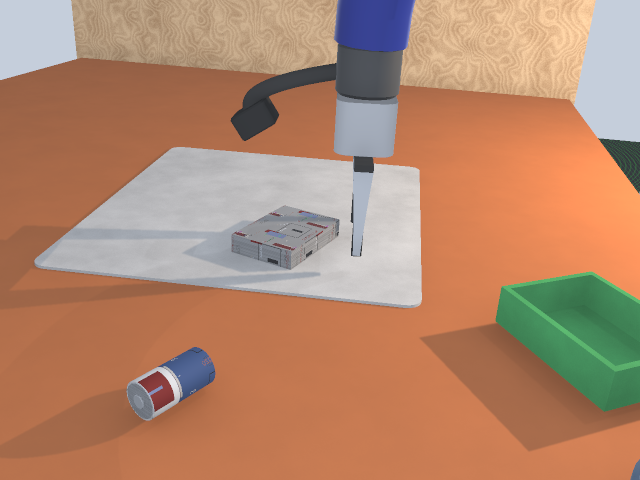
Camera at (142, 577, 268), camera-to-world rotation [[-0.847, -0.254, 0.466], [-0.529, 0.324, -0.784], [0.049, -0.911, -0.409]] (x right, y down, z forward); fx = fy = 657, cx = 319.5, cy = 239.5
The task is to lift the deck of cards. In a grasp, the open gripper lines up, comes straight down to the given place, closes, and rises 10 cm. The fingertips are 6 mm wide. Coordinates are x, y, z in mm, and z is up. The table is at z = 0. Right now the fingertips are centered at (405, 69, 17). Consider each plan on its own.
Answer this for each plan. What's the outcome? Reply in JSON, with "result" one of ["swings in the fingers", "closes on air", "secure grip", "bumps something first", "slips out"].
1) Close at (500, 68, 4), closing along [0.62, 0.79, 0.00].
{"result": "slips out"}
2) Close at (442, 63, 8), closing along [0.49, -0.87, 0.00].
{"result": "slips out"}
